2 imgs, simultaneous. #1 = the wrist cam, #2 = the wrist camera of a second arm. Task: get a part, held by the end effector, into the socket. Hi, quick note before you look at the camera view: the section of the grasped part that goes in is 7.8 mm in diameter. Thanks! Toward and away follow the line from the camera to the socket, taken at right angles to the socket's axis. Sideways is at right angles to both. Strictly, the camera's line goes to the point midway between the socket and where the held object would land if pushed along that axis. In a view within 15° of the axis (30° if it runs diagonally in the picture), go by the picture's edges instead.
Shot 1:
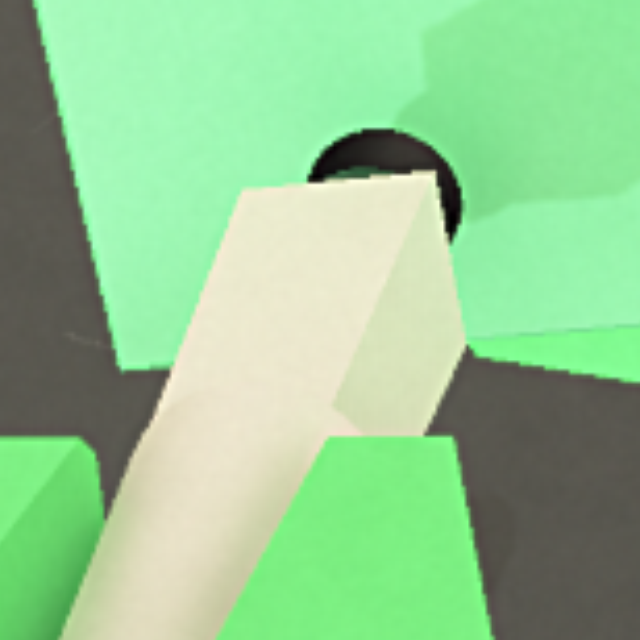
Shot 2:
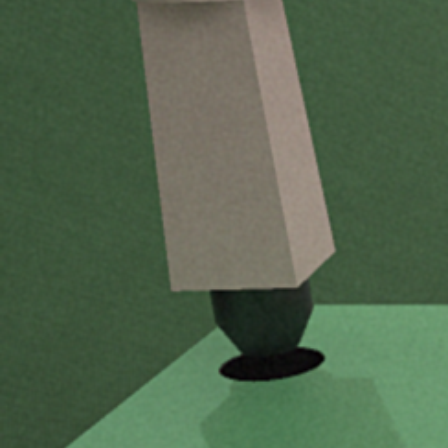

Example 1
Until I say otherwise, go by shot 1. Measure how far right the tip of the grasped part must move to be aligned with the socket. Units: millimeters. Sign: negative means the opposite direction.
-0.1
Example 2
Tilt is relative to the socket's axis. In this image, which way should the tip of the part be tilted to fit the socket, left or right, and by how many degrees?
Right, 3 degrees
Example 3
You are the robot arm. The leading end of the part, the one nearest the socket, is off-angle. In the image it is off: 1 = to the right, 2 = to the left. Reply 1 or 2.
2
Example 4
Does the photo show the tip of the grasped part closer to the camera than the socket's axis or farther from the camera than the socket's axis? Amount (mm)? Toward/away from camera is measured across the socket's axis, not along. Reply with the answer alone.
0.1 mm closer
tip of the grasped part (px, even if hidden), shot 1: (379, 212)
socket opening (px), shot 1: (384, 201)
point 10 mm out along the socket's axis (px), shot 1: (341, 278)
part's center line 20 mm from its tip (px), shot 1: (302, 392)
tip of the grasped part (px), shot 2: (270, 345)
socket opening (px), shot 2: (272, 363)
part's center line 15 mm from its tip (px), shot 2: (241, 175)
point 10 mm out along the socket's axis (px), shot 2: (259, 251)
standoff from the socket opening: 1.7 mm
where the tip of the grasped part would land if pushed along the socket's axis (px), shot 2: (272, 363)
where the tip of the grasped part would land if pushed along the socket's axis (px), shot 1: (386, 200)
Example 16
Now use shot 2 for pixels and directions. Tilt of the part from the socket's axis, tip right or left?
right
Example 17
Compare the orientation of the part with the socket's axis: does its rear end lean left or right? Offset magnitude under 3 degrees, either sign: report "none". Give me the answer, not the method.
none
